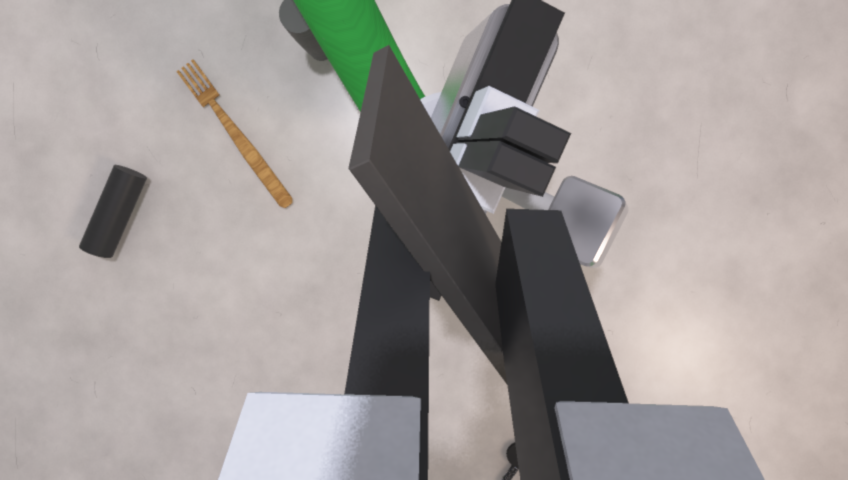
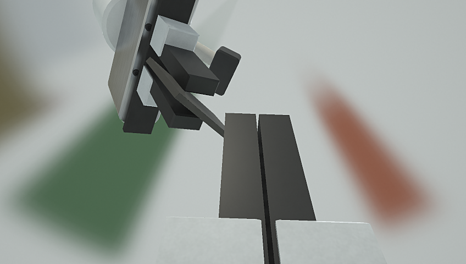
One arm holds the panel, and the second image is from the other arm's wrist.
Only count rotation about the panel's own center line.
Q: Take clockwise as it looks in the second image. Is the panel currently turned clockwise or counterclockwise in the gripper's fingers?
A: Clockwise
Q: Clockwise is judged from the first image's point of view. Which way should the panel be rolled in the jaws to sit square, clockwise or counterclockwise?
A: Clockwise
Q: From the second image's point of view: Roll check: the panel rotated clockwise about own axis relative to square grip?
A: Yes
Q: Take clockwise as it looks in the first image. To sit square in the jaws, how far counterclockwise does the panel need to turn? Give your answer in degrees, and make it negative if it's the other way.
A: -29
